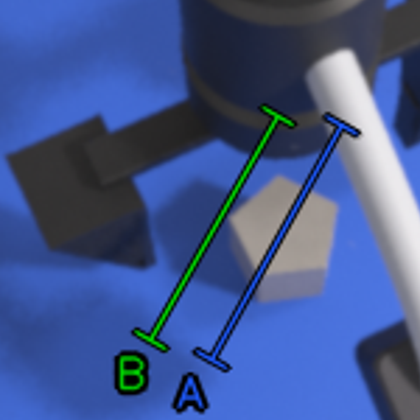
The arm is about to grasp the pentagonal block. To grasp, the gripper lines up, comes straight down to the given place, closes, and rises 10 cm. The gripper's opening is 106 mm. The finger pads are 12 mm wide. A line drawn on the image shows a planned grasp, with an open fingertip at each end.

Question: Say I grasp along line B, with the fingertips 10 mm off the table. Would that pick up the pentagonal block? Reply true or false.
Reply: false
